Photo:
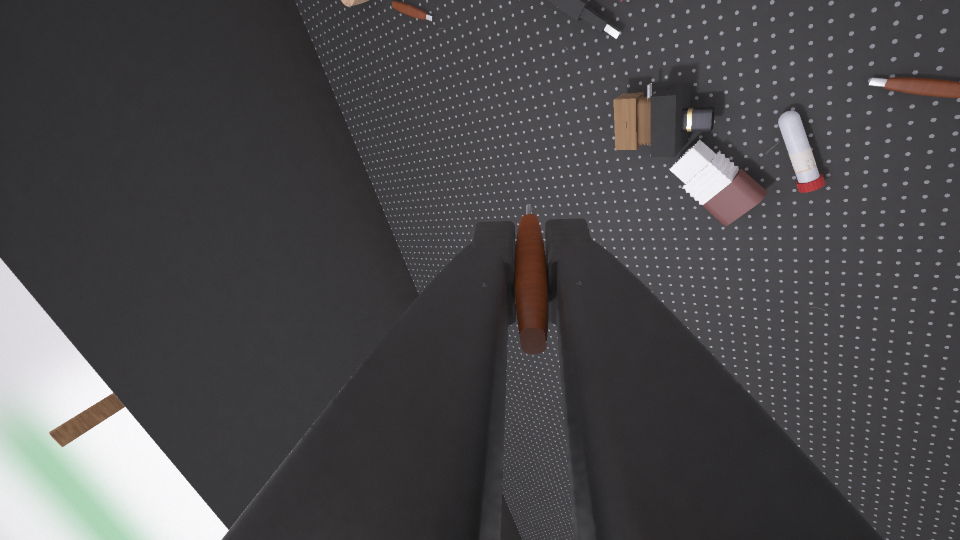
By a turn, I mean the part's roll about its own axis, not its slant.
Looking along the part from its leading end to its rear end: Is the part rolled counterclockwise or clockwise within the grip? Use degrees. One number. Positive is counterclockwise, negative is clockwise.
-4

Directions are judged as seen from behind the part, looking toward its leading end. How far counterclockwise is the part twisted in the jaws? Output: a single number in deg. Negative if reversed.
4
